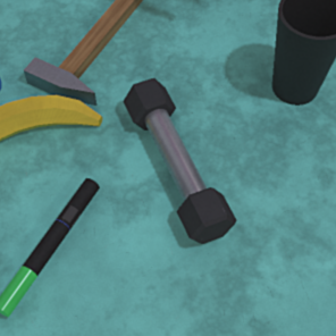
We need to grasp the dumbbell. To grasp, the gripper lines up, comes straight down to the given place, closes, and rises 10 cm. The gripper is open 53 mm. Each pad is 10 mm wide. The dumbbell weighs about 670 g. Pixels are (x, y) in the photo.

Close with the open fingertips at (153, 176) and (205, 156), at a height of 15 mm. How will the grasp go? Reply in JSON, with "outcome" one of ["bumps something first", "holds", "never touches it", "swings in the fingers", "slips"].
{"outcome": "holds"}
